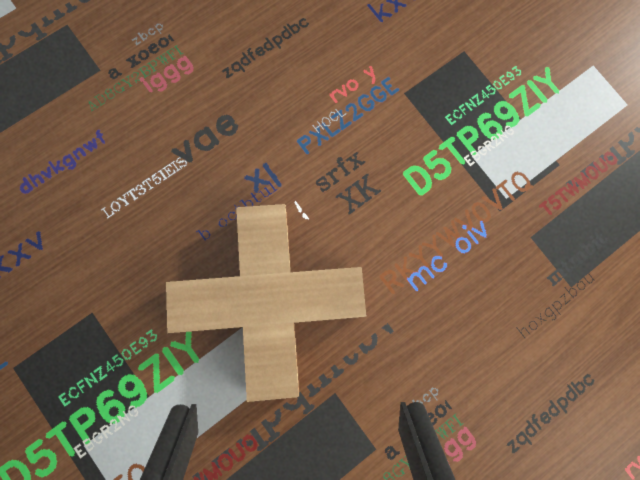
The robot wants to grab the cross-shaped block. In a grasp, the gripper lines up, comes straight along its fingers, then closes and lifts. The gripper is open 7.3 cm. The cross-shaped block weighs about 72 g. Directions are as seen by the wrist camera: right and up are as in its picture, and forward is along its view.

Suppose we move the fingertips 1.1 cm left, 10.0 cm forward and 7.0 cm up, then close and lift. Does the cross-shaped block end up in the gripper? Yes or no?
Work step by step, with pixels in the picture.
Open fingertips: (227, 230) and (350, 231)
Their height above the table: 1.2 cm
Way in: clear.
The fingers overlap it by 1.4 cm from their tips.
Width at the pads: 2.8 cm
Once gripped, the pads press on it head-on.
Weight: about 72 g
Center of mass: (268, 299)
The pads can hold that.
Answer: Yes

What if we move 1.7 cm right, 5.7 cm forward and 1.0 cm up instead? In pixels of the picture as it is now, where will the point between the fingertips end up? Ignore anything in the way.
(340, 349)

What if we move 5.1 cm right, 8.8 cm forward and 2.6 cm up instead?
(397, 307)

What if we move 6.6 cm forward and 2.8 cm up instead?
(305, 310)
